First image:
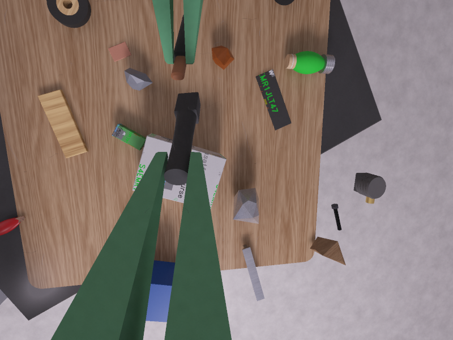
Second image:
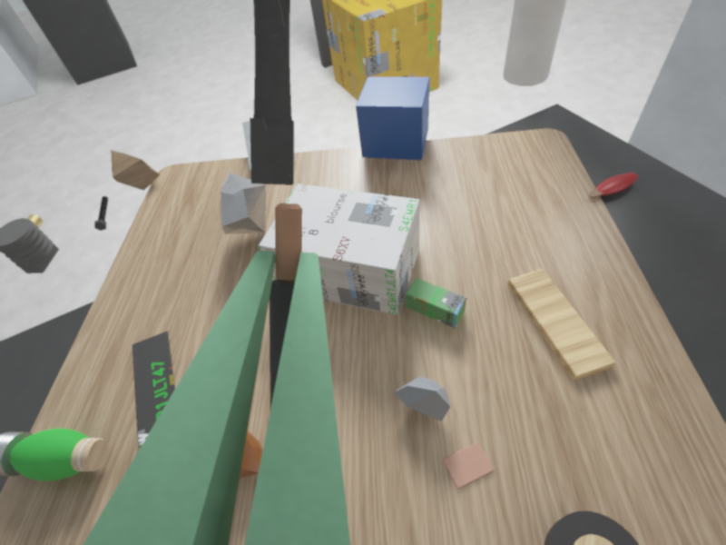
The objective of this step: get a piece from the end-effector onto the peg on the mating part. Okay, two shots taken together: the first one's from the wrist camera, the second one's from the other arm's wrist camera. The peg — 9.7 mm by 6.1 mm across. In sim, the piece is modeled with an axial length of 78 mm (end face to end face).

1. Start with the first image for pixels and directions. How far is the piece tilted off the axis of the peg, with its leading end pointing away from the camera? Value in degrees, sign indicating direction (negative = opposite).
2
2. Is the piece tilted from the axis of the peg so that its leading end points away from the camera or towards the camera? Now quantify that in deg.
2° away
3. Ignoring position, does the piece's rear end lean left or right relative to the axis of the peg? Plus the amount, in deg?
1° left
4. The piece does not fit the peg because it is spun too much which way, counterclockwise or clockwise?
counterclockwise
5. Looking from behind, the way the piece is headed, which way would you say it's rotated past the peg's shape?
Counterclockwise.
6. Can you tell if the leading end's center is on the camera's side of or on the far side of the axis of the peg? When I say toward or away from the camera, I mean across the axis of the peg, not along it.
Far side
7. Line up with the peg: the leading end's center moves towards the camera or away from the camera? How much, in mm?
12 mm towards
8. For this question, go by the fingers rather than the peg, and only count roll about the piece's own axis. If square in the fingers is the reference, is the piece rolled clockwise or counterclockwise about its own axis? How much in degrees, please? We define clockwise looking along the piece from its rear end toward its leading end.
6° counterclockwise
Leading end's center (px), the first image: (189, 99)
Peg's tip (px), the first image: (177, 77)
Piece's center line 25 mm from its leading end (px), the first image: (186, 119)
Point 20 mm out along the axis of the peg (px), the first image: (174, 92)
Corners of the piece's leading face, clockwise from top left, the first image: (177, 93), (198, 91), (200, 105), (181, 107)
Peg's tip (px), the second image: (288, 203)
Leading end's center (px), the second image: (273, 183)
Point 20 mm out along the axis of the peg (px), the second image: (288, 144)
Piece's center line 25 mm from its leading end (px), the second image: (272, 114)
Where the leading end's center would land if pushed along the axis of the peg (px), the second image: (273, 200)
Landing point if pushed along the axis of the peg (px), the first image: (190, 94)
